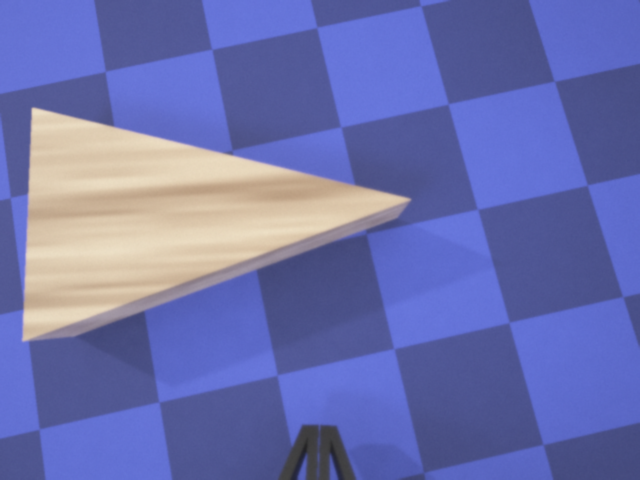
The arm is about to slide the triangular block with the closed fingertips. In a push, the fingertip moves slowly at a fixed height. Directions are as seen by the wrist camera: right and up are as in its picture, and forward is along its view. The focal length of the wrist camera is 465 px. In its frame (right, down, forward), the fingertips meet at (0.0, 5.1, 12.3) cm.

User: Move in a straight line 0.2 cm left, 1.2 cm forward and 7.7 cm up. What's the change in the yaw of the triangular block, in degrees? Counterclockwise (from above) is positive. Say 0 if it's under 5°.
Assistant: 30
